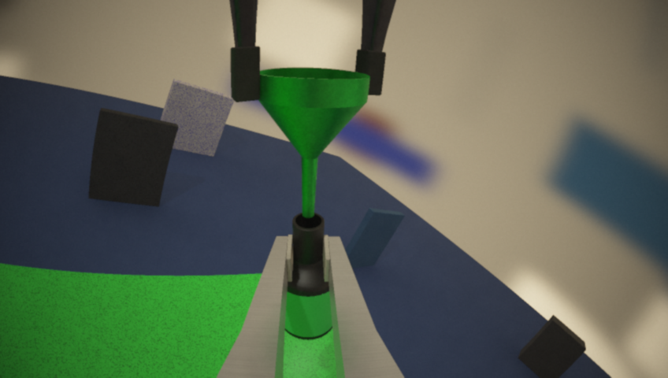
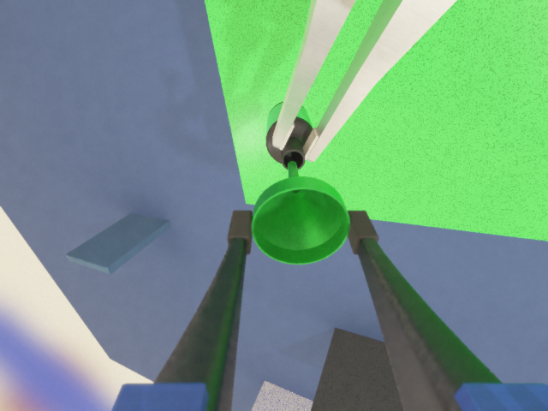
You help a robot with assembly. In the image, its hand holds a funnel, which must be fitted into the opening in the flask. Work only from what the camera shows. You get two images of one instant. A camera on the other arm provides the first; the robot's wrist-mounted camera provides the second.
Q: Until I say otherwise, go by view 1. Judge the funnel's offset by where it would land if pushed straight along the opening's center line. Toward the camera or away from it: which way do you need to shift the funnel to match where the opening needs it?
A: Toward
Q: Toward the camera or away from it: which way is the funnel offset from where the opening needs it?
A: Away
